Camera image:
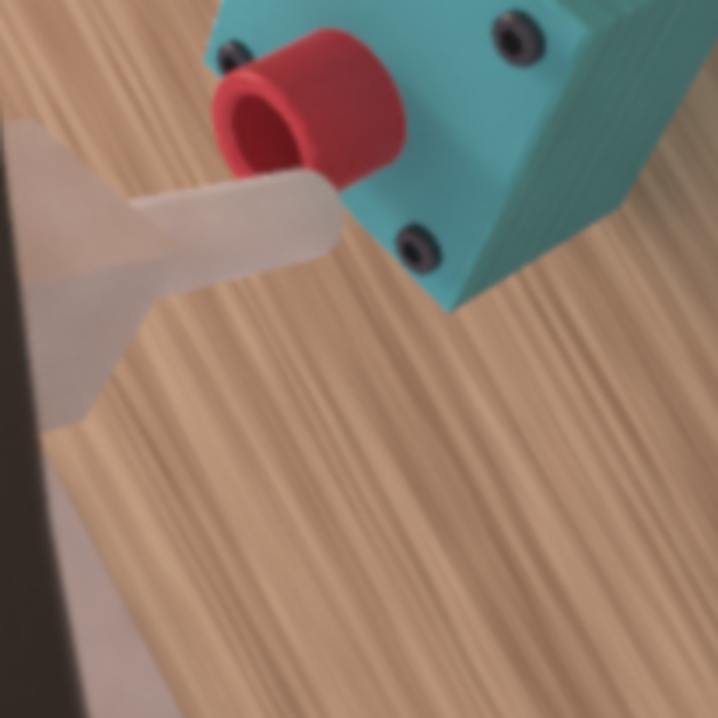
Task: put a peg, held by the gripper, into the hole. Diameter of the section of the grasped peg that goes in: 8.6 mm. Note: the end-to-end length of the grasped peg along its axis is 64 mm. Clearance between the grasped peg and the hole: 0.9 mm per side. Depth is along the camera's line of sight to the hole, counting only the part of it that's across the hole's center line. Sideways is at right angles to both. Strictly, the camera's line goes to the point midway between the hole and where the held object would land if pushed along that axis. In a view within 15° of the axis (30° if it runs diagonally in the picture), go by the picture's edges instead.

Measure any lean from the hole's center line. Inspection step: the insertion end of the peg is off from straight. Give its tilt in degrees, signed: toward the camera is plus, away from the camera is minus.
-27.5°
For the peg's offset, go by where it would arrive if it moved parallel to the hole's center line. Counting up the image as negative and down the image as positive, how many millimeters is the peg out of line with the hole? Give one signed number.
+7.9 mm
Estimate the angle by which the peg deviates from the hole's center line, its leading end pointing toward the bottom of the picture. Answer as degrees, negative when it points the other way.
8.7
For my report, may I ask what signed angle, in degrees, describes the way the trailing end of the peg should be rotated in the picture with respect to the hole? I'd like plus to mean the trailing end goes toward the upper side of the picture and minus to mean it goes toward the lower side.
-8.7°
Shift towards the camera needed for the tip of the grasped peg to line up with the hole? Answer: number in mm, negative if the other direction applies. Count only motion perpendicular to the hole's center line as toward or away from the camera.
-3.8
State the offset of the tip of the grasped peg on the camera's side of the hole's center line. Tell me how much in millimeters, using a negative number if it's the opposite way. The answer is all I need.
3.8
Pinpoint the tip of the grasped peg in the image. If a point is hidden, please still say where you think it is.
[306, 213]
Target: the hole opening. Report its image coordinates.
[261, 145]
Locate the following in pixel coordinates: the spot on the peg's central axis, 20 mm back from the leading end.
[198, 237]
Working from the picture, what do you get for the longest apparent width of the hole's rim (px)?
105
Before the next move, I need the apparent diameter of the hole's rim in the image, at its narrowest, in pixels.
58
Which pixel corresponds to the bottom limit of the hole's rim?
[287, 191]
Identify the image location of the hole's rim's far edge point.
[237, 159]
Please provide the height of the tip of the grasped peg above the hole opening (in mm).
1.9
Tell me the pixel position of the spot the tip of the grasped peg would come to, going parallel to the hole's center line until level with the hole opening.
[321, 205]
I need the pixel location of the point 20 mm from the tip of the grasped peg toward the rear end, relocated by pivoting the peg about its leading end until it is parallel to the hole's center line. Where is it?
[149, 301]
